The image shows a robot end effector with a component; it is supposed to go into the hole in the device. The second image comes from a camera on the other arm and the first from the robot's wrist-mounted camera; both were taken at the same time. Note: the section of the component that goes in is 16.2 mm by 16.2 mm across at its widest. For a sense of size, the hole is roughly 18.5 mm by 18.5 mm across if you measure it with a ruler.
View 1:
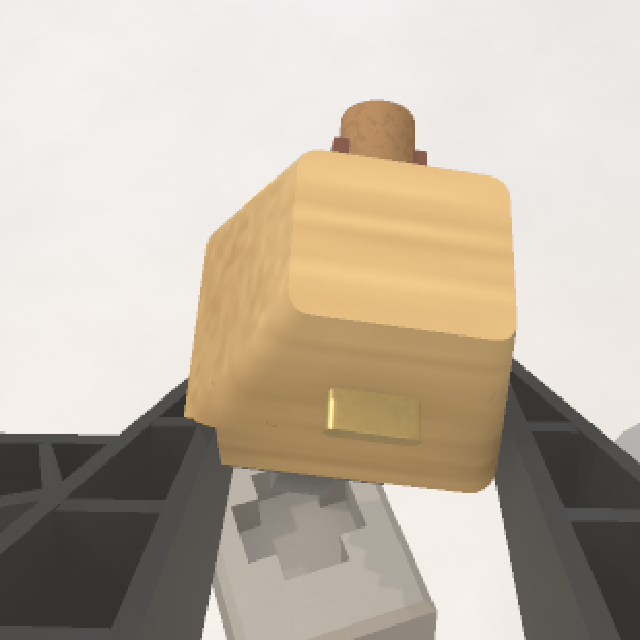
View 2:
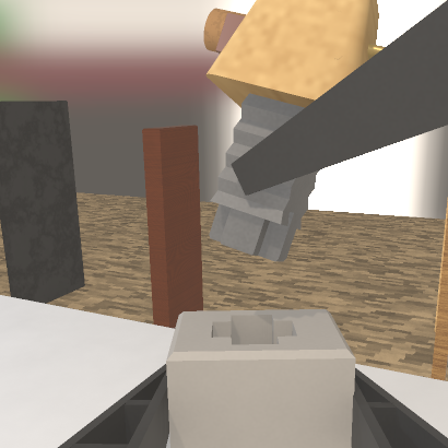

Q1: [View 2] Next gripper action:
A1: Tilt the component's back end 19° left and 8° to the near side, pivoting on its tip. Roll it 20° counterclockwise, as seen from its back end. Move the component 1.2 mm right and 1.4 mm to the near side. Then push it straight in.
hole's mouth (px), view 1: [298, 516]
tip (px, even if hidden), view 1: [300, 438]
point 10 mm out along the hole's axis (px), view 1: [295, 478]
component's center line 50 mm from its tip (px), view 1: [386, 274]
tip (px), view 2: [246, 250]
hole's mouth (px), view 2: [253, 328]
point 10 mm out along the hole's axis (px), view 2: [252, 285]
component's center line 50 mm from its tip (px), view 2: [322, 23]
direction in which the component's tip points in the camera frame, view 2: [-0.31, 0.94, 0.11]
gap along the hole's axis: 17.7 mm
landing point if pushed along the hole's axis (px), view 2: [247, 326]
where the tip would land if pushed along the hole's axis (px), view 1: [305, 507]

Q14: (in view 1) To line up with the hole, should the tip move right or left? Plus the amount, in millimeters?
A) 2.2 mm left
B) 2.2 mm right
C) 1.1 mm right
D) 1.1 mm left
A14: D

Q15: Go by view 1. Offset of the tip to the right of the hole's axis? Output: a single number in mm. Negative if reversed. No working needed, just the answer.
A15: 1.1

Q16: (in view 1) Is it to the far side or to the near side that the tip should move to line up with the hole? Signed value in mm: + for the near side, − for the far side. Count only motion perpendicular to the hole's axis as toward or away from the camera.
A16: 1.5
